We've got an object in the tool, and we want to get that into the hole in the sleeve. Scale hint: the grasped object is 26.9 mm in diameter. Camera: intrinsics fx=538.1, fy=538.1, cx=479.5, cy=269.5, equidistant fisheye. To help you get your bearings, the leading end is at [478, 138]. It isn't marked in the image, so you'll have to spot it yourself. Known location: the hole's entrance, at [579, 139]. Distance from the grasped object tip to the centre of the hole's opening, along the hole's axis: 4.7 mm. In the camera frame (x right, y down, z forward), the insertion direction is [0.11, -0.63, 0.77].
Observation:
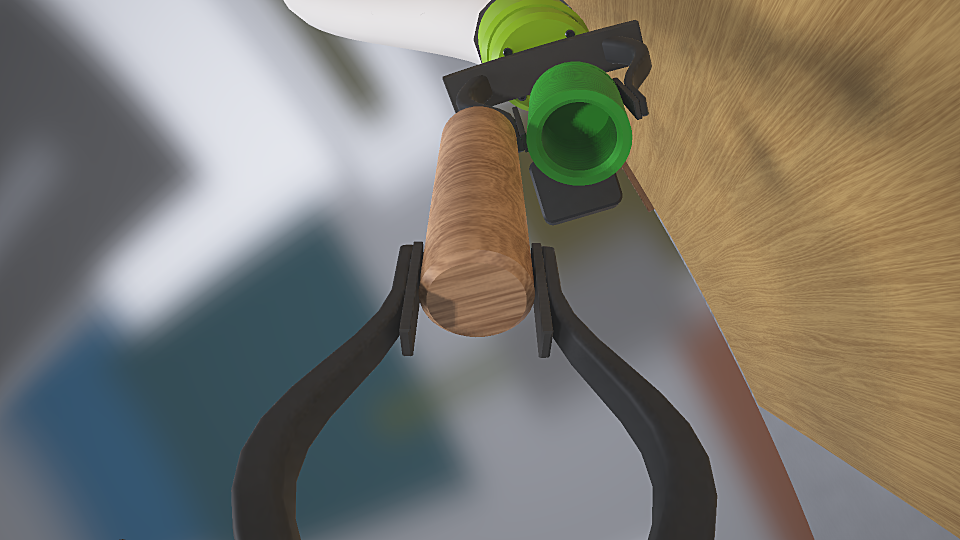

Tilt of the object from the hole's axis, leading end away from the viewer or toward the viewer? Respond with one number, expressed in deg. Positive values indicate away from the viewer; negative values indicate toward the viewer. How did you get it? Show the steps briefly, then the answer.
If it were straight, the object would be seen about 26° from end-on
It's seen about 25° from end-on
Its back end leans 26 - 25 = 1° toward the viewer, so its leading end points away from the viewer
=> 1
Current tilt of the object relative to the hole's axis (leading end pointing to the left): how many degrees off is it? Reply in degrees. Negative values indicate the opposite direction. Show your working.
Leading end at [478, 138]
50 mm back along its center line: [477, 213]
If it were straight, that would be at [459, 213]
The difference has a component of 18.4 px to the right
At about 3.52 px/mm, that's 18.4 / 3.52 = 5.2 mm
Its back end leans asin(5.2 / 50) = 6° that way, so its leading end points to the left
=> 6
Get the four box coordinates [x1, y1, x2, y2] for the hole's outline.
[541, 104, 617, 172]
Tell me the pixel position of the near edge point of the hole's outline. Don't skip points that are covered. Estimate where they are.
[583, 104]
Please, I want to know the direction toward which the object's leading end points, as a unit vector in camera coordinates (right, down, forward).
[0.00, -0.63, 0.78]
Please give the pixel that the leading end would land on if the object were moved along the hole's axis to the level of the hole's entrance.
[480, 133]
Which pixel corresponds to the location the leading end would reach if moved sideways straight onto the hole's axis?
[580, 145]
